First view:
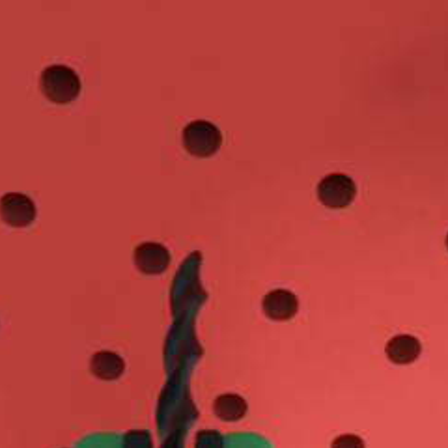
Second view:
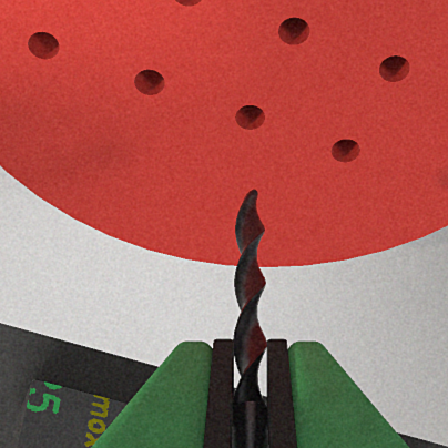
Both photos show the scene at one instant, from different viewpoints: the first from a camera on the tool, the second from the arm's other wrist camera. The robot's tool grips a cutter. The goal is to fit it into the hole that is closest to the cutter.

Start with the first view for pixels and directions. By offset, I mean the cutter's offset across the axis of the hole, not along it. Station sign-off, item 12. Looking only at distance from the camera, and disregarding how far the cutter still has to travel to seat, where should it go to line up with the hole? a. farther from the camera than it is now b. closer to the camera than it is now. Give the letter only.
b
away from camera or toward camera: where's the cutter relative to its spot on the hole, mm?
away from camera, 2.8 mm
